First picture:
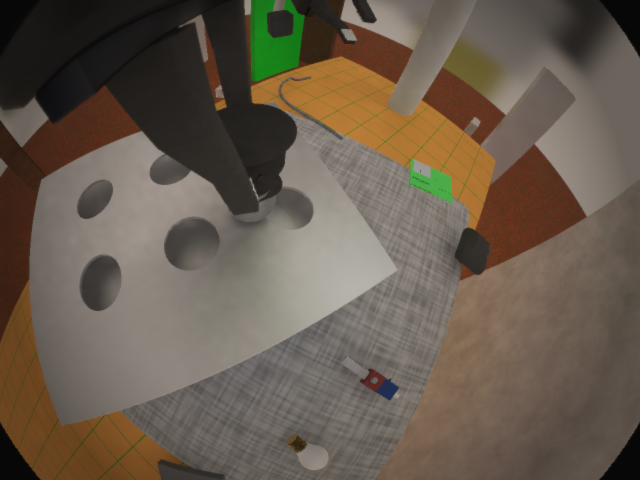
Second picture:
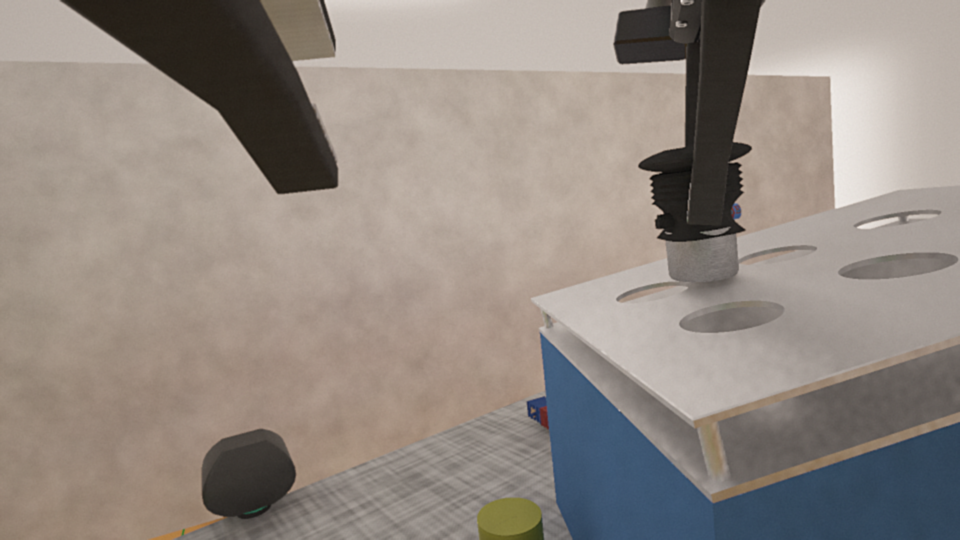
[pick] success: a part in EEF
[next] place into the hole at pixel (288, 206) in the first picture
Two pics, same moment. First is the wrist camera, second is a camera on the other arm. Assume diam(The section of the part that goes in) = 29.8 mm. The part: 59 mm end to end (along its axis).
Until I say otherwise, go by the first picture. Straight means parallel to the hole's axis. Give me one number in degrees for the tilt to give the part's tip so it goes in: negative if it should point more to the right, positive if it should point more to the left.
+7.1°
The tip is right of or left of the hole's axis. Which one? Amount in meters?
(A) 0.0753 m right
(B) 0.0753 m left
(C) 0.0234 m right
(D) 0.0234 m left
D
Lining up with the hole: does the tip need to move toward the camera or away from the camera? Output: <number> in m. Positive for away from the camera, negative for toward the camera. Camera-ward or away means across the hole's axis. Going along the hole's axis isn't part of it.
0.0042
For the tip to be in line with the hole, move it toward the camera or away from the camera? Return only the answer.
Away
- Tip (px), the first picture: (251, 202)
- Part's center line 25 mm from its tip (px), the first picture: (248, 174)
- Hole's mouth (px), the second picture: (651, 291)
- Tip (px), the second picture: (703, 274)
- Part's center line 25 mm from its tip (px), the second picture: (698, 220)
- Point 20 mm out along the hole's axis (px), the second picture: (641, 251)
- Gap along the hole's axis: 0.0033 m
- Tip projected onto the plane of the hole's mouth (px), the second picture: (704, 281)
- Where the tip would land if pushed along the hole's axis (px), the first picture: (251, 205)
